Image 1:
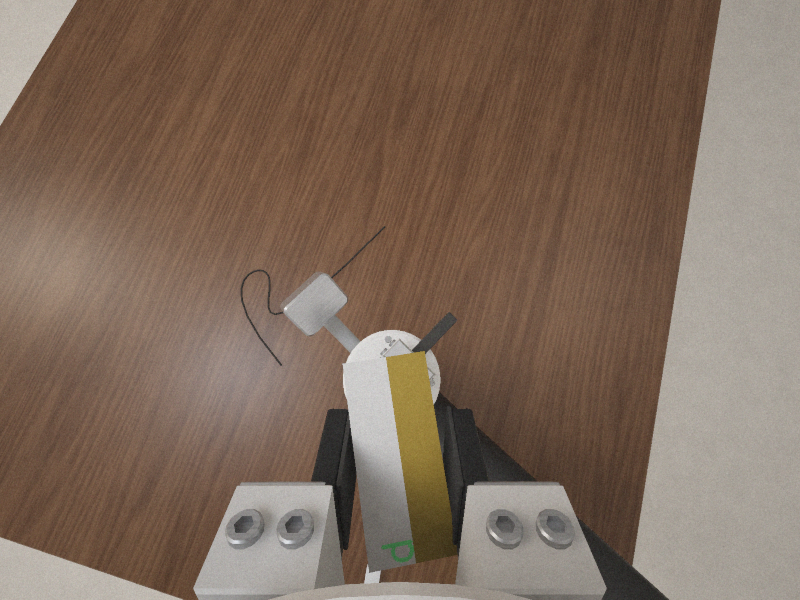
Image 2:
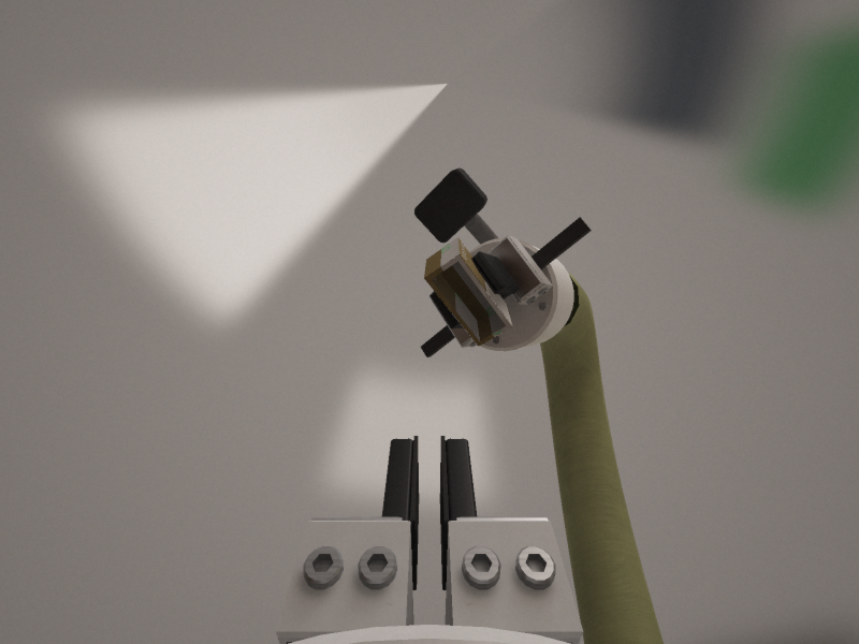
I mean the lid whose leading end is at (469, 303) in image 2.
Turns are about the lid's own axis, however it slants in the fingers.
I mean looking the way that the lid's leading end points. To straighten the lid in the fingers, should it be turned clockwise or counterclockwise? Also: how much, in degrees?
clockwise, 9°
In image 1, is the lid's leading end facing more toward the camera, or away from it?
away
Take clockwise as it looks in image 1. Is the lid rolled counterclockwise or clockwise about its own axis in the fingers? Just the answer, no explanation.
counterclockwise
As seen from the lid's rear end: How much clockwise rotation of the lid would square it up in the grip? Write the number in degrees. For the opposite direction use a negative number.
+9
